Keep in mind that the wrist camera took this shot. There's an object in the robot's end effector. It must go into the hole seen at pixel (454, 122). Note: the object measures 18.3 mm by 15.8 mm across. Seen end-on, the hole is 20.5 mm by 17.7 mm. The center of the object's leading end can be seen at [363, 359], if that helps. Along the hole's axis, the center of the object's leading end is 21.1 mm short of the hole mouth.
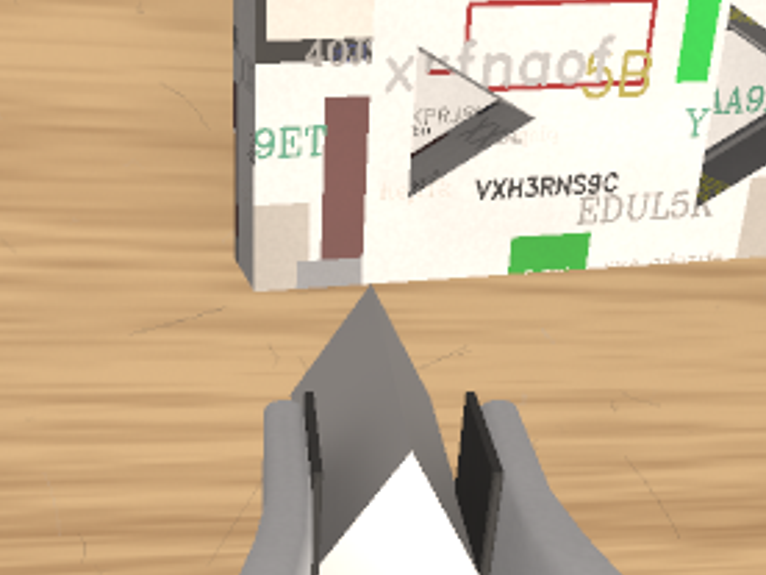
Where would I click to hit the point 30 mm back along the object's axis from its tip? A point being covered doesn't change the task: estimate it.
[389, 489]
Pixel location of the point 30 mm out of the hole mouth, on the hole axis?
[545, 176]
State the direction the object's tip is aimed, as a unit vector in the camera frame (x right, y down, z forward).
[0.00, -0.52, 0.86]
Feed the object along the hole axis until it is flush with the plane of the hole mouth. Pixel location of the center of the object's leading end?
[322, 303]
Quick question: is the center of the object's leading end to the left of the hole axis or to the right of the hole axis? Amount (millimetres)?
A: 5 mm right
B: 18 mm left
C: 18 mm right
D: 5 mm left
B
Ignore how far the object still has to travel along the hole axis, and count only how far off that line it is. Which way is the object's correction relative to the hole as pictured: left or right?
Right
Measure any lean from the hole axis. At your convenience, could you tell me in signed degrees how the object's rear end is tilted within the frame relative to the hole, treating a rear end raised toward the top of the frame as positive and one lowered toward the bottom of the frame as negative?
-4°
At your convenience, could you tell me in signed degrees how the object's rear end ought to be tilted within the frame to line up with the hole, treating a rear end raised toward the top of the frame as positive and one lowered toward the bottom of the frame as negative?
+4°
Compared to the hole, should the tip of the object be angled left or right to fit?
Left.
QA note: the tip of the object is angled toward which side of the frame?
Right
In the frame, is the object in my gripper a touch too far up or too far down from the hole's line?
down
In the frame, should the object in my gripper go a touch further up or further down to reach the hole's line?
up
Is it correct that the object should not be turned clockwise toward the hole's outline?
Yes
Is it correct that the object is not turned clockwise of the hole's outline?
No
